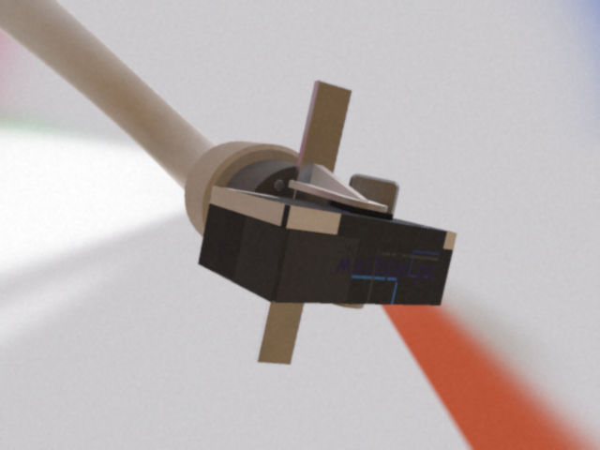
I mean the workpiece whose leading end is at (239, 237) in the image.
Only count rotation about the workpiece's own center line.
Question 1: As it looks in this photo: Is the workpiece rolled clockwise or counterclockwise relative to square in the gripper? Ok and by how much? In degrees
1° counterclockwise
